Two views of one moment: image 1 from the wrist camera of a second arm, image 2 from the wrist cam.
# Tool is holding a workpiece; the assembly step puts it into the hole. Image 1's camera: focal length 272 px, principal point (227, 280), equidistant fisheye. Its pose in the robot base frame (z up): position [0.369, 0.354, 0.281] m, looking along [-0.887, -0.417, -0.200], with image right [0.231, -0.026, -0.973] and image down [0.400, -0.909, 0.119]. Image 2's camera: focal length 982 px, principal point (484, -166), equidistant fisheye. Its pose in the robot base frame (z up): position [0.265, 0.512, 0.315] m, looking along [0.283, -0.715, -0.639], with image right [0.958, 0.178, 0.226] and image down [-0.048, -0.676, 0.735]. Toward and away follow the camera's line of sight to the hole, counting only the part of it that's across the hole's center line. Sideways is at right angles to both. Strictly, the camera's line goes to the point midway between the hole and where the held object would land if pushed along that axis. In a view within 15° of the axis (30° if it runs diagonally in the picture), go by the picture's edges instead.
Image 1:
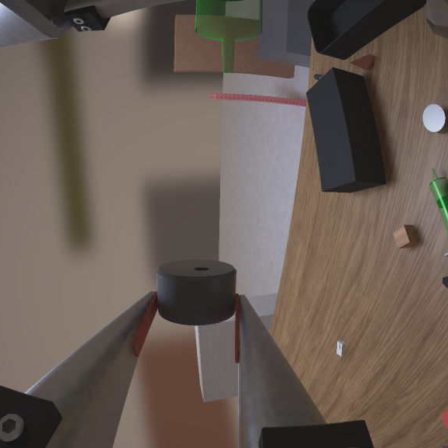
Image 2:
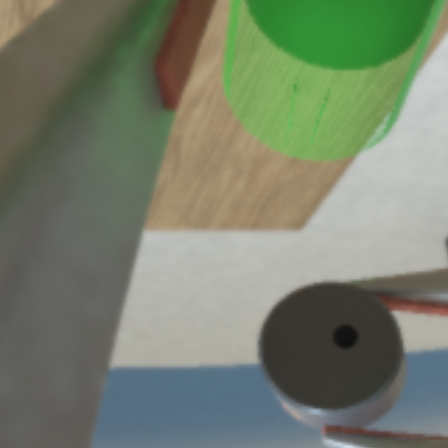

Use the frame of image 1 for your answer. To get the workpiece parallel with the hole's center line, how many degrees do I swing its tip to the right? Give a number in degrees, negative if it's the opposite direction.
-1
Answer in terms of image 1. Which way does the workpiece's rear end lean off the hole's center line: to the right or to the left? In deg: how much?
1° left
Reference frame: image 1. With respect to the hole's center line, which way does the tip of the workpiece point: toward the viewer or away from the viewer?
Away
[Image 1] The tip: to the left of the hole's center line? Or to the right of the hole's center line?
Right
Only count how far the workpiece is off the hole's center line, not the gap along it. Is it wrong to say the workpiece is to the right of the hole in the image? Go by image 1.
No
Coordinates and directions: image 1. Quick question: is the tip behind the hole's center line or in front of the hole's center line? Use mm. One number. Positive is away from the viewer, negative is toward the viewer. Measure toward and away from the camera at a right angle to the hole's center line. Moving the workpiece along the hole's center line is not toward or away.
-0.5
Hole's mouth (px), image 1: (201, 268)
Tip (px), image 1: (227, 71)
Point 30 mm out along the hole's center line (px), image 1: (203, 179)
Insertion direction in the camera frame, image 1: [-0.03, 0.96, 0.27]
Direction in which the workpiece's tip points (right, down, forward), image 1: [-0.02, 0.87, 0.50]
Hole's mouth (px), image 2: (345, 336)
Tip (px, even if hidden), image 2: (299, 138)
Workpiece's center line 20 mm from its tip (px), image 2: (318, 63)
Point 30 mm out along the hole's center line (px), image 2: (327, 284)
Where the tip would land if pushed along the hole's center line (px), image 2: (348, 304)
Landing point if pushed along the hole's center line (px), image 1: (221, 269)
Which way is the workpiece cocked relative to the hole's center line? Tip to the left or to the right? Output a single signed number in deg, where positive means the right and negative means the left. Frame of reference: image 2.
-13
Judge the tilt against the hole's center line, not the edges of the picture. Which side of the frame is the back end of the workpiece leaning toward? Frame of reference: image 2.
Right
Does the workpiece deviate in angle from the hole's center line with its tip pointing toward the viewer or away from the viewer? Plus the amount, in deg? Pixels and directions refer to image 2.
5° away
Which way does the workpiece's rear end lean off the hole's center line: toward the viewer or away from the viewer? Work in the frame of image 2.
Toward
